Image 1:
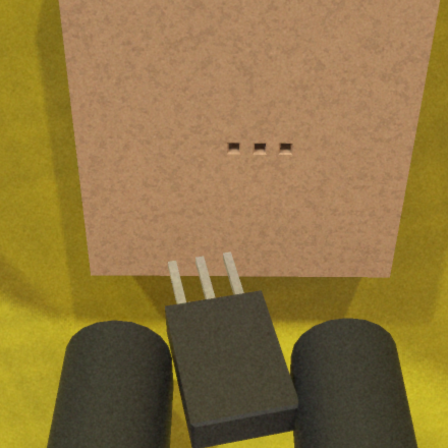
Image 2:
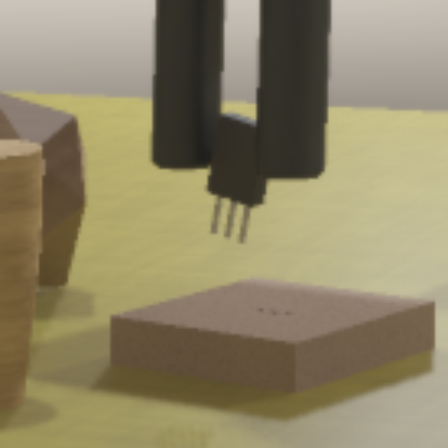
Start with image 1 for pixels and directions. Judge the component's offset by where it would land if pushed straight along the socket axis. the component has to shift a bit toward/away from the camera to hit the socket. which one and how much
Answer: toward, 5.7 mm

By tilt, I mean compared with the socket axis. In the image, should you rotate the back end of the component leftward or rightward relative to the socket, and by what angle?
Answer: Leftward, 12°

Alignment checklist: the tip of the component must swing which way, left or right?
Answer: right

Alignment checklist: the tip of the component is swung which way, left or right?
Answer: left

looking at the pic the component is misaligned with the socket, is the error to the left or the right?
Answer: to the left

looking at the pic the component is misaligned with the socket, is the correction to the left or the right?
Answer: to the right
